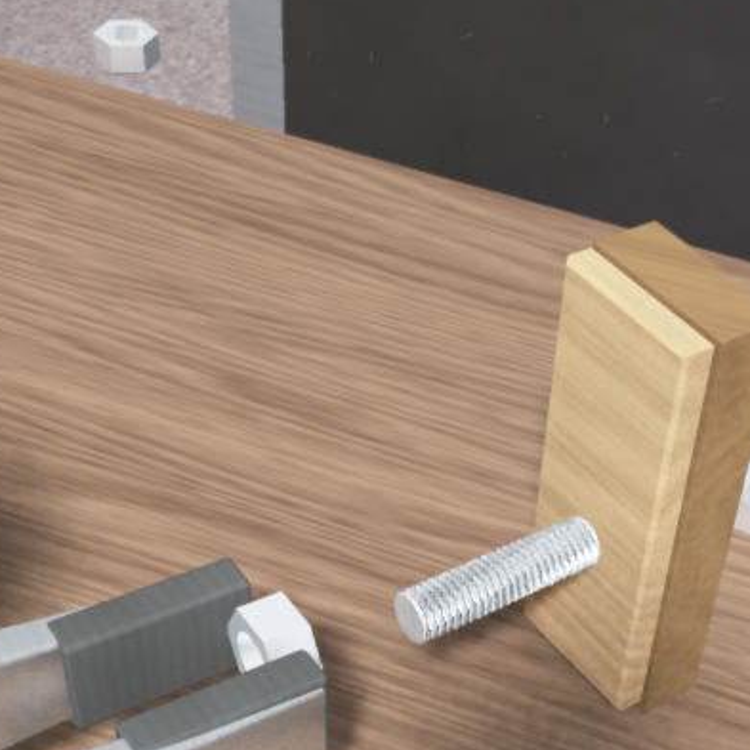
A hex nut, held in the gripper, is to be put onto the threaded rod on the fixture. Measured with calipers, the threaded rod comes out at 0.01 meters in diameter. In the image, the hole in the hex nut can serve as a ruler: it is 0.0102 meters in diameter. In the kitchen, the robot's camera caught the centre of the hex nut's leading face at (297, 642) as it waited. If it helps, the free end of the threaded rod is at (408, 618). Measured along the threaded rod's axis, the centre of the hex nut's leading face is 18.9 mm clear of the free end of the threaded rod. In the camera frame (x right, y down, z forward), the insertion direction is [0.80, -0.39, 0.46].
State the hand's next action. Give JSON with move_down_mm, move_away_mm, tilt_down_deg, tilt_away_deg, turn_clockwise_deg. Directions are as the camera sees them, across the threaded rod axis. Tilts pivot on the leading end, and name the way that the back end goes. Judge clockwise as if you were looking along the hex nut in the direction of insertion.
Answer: {"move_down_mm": 3.9, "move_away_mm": -3.3, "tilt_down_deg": 2, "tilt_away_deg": -1, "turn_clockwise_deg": 0}
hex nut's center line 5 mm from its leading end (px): (271, 653)
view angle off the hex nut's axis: 71°
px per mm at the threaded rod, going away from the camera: 2.4
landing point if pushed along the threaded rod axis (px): (392, 601)
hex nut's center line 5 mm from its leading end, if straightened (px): (271, 653)
